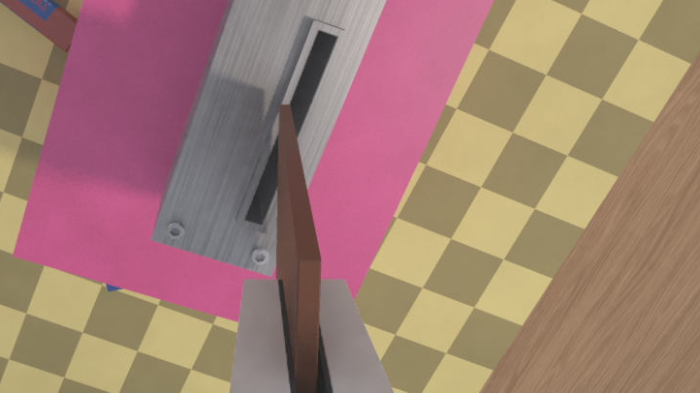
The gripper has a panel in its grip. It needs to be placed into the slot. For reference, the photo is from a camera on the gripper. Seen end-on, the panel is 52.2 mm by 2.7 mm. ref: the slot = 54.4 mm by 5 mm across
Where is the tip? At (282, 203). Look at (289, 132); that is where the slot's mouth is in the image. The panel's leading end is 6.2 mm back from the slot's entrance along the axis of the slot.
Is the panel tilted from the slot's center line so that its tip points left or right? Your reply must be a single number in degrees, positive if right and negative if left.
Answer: 2

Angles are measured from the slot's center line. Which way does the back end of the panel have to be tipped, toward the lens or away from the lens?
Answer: Away from the lens

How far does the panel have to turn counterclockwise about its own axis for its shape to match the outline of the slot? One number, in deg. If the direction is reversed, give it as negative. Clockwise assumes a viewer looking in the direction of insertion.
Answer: -19

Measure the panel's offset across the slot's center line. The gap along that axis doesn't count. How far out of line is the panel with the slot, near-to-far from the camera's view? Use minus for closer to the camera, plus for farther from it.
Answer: +16.1 mm

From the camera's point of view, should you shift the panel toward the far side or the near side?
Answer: The near side
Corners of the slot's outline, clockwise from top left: (318, 30), (337, 37), (262, 225), (244, 220)
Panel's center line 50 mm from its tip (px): (291, 309)
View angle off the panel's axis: 22 degrees
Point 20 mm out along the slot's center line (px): (297, 160)
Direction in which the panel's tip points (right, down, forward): [0.04, -0.23, 0.97]
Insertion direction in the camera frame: [-0.01, -0.29, 0.96]
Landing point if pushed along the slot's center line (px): (280, 193)
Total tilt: 5 degrees
